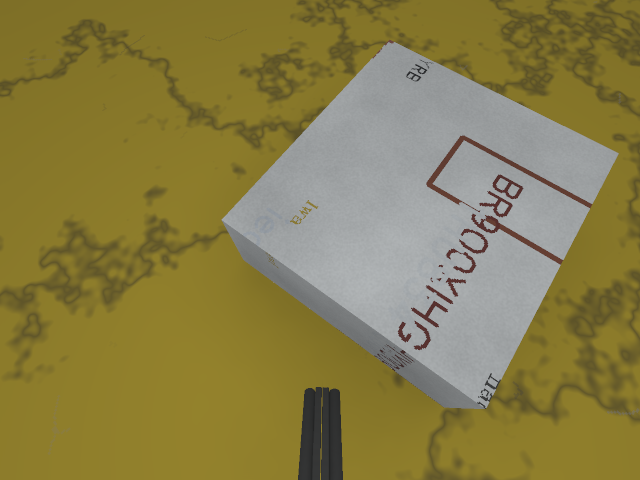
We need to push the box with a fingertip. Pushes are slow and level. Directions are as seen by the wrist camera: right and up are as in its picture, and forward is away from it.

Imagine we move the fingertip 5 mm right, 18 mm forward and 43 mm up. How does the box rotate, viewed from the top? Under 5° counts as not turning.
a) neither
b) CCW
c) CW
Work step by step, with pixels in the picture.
The push goes from (321, 403) to (335, 257).
In the picture, it goes mostly up.
The center of mass is at (414, 211).
The push's line passes left of the center of mass.
Pushing up, left of the center of mass, turns it clockwise.
Answer: c

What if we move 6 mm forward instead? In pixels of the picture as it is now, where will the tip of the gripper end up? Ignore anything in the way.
(321, 395)

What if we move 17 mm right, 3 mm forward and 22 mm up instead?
(375, 329)

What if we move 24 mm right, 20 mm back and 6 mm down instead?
(421, 462)

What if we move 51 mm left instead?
(151, 403)
